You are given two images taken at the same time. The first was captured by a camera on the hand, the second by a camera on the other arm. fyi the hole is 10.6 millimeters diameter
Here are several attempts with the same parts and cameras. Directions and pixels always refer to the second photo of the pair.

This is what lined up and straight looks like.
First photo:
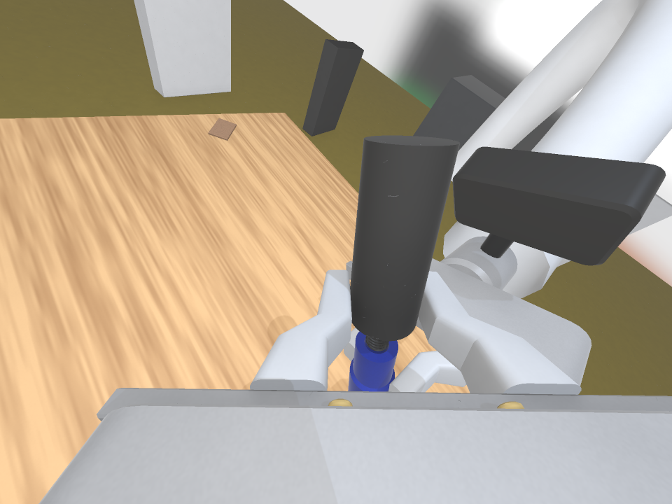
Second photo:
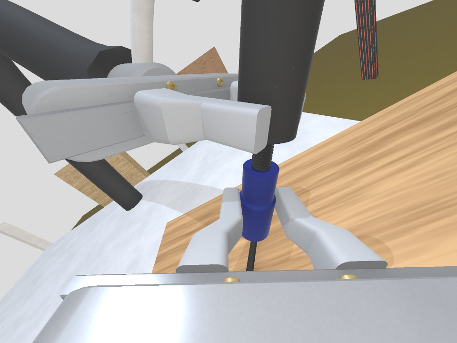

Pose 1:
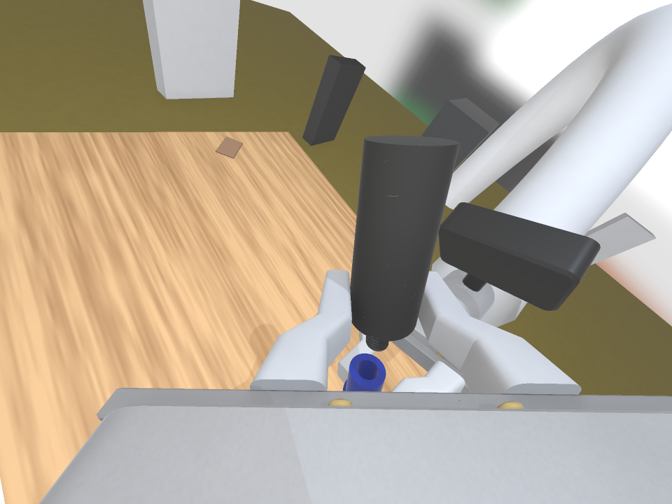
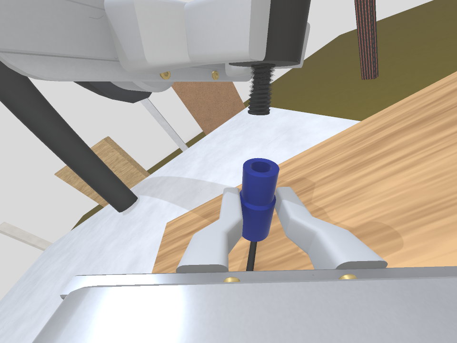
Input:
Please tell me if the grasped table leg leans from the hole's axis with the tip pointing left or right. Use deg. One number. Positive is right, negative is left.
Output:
0
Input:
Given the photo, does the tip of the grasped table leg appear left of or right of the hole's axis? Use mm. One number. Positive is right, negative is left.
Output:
-3.8
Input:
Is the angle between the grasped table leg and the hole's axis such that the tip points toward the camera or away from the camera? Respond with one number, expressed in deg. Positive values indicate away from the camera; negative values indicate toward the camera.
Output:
-4
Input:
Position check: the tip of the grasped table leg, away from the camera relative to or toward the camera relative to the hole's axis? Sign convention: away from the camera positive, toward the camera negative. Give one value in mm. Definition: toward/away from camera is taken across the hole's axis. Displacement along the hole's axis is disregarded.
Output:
2.1
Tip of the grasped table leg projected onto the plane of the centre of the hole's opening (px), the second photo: (253, 163)

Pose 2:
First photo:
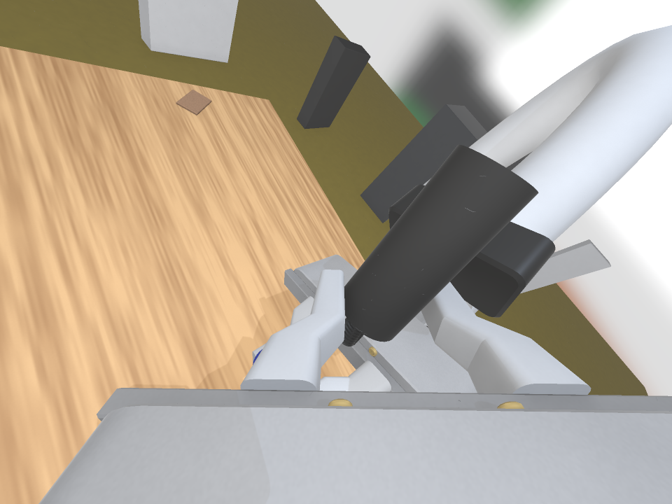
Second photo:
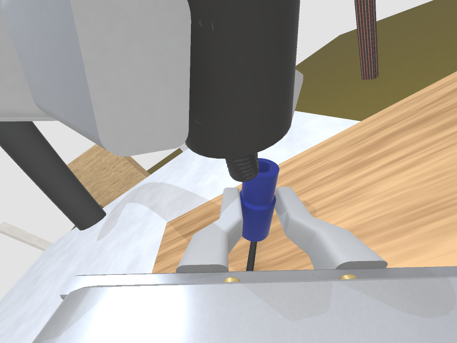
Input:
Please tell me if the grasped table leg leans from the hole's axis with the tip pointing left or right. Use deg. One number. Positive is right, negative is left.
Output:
8
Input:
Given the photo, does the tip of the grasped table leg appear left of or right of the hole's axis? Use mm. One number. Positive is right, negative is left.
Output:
-6.5
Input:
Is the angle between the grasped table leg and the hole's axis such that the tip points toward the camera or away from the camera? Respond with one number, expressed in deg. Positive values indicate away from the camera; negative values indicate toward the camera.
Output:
14
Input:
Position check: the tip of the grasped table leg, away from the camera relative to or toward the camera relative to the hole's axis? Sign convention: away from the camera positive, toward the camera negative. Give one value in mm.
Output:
-27.1
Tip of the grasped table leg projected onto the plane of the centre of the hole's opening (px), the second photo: (242, 202)

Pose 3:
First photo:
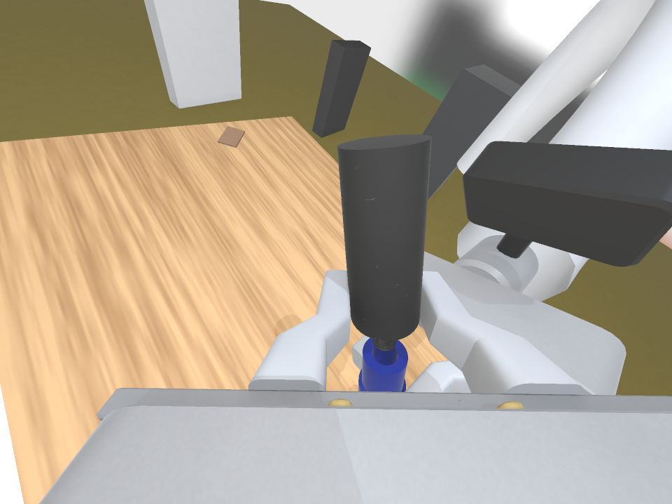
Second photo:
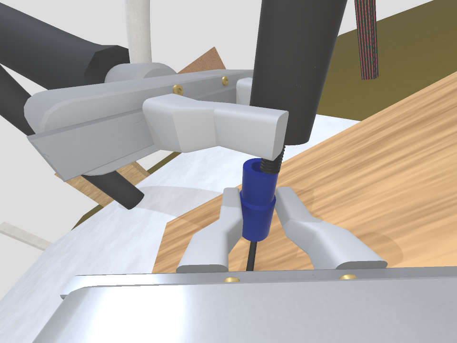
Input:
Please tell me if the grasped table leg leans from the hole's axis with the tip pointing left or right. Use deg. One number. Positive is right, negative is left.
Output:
-2
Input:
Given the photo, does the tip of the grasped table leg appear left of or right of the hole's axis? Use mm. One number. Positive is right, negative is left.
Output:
4.5
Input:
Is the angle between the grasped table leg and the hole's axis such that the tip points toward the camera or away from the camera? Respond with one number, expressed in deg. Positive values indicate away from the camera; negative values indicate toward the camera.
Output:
-4
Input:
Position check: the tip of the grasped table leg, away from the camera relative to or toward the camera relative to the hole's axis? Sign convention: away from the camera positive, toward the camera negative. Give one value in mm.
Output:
-2.5
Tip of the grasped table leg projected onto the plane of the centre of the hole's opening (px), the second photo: (269, 170)

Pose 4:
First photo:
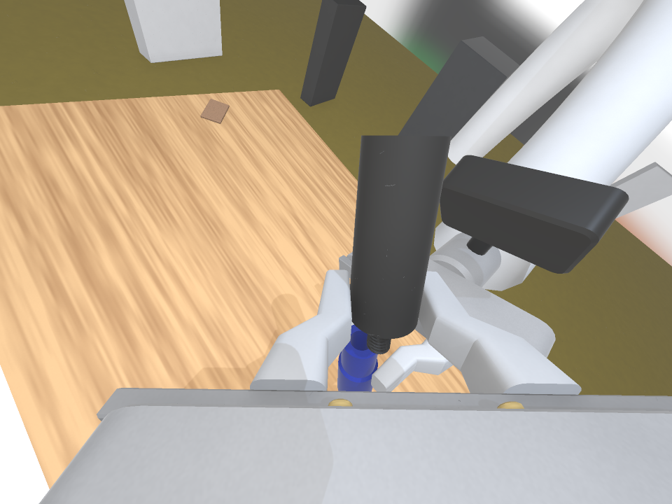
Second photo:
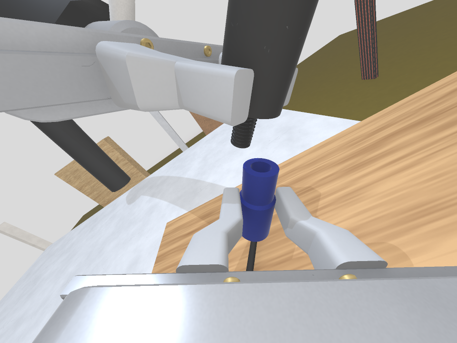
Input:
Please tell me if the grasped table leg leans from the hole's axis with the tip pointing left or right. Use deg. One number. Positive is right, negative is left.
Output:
-10
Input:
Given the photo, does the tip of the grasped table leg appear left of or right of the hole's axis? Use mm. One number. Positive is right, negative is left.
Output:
-11.1
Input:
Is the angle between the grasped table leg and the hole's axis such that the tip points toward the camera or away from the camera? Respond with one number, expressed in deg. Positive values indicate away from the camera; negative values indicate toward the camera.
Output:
6
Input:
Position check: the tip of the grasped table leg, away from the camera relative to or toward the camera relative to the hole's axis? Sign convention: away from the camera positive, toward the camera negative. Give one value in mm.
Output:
0.2
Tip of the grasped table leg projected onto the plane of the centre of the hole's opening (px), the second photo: (239, 164)
